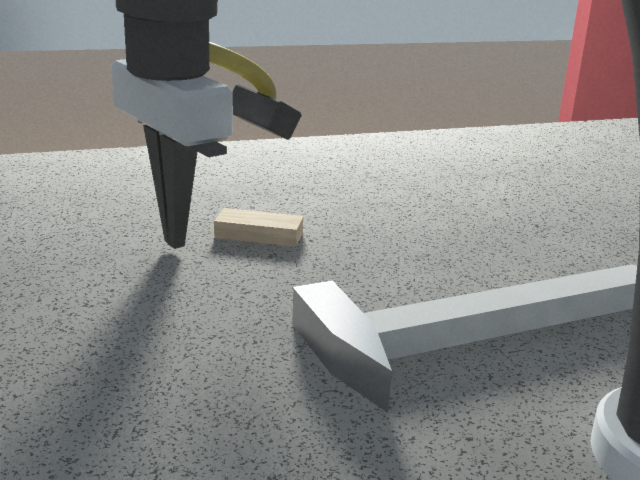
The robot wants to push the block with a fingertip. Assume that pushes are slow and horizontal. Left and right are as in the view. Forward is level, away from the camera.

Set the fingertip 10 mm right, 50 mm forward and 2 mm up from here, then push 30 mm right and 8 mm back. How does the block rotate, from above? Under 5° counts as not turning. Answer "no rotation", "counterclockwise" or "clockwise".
no rotation
